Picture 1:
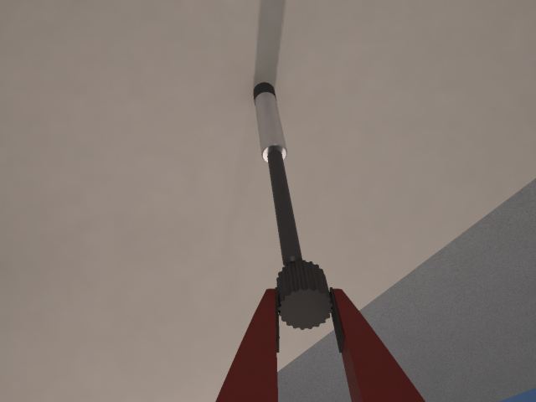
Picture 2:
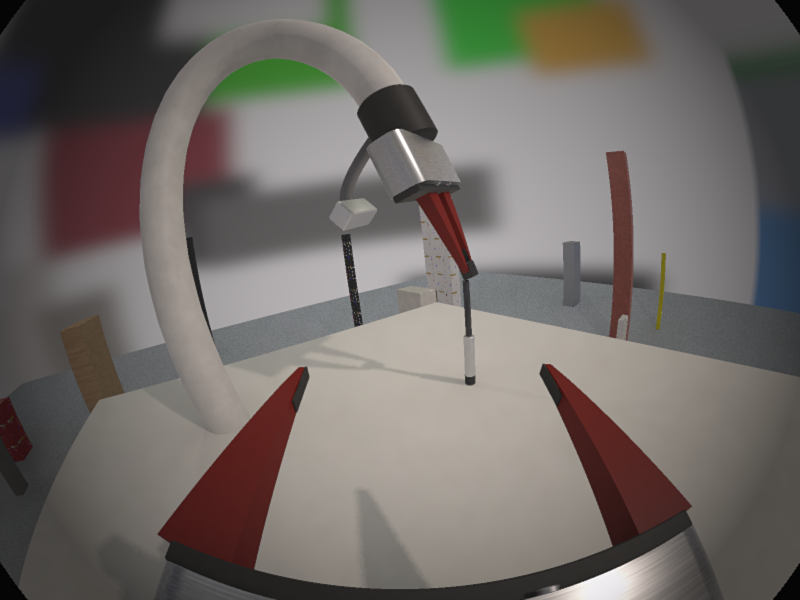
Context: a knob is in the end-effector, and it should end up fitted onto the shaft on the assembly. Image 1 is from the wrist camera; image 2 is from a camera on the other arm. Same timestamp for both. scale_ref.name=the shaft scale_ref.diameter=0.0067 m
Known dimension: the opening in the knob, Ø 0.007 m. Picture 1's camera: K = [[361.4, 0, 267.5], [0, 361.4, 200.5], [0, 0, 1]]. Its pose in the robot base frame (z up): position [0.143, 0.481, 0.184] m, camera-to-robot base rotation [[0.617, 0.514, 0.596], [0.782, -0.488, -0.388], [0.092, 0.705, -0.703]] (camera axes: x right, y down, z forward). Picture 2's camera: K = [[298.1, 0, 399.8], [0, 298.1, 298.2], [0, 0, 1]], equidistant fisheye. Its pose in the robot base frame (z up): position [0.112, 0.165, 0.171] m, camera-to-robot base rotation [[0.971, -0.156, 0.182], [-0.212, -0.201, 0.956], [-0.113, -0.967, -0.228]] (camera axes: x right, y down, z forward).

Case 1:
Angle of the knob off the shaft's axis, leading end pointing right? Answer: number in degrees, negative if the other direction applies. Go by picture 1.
1.1
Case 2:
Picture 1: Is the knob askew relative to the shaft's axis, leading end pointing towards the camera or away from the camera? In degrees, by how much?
away, 18.6 degrees
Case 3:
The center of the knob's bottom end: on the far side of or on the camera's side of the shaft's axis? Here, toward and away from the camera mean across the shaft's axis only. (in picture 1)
far side
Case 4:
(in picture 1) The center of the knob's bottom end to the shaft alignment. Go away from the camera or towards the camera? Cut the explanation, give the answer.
towards
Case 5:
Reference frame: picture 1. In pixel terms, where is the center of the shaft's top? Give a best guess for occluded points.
[293, 264]
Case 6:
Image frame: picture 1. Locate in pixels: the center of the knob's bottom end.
[300, 279]
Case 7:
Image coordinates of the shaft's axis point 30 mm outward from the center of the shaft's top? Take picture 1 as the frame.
[308, 356]
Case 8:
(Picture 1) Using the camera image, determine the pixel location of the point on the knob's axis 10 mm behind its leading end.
[304, 300]
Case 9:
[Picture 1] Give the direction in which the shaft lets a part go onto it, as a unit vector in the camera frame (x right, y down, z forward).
[-0.09, -0.71, 0.70]
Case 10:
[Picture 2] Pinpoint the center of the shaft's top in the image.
[465, 279]
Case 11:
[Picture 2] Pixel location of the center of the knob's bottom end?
[471, 276]
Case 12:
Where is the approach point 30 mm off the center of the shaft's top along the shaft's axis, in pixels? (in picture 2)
[463, 249]
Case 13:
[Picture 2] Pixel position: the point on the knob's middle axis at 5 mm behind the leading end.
[469, 271]
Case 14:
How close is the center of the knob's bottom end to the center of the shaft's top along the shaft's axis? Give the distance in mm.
2.7 mm
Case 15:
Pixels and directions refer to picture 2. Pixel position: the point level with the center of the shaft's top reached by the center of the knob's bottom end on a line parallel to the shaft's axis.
[471, 279]
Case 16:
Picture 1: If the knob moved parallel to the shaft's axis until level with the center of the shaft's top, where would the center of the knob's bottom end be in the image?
[299, 273]
